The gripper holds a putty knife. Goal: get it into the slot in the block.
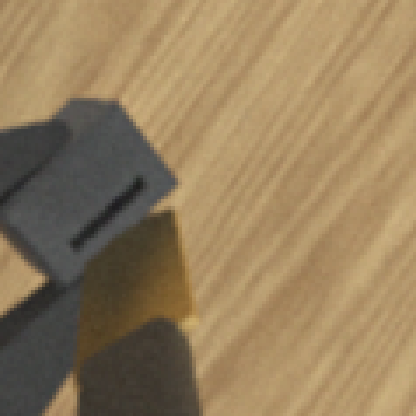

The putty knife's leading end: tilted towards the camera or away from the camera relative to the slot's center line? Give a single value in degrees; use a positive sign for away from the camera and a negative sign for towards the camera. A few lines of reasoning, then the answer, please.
Leading end at (130, 229)
50 mm back along its center line: (133, 309)
If it were straight, that would be at (218, 266)
The difference has a component of 54.0 px towards the camera
At about 4.52 px/mm, that's 54.0 / 4.52 = 11.9 mm
Its rear end leans asin(11.9 / 50) = 14° that way, so its leading end points away from the camera
Answer: +14
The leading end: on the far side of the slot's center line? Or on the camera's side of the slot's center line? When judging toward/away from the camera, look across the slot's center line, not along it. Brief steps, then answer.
Leading end at (130, 229), slot at (108, 214)
Gap along the axis ≈ 22.6 mm
Pushed straight in, it lands at (101, 216)
Its miss has a component of 5.9 px towards the camera
Scale that way ≈ 3.44 px/mm
Offset = 5.9 / 3.44 = 1.7 mm
Answer: camera's side
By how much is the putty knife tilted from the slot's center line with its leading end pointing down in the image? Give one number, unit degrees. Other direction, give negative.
-16
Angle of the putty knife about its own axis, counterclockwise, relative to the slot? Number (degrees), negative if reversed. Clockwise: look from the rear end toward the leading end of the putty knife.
-3
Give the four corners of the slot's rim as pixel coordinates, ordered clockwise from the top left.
(68, 243), (141, 176), (148, 185), (76, 253)
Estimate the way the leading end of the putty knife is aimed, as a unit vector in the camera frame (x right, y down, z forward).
[0.03, -0.45, 0.89]
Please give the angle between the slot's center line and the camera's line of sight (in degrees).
21
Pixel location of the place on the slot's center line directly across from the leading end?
(138, 226)
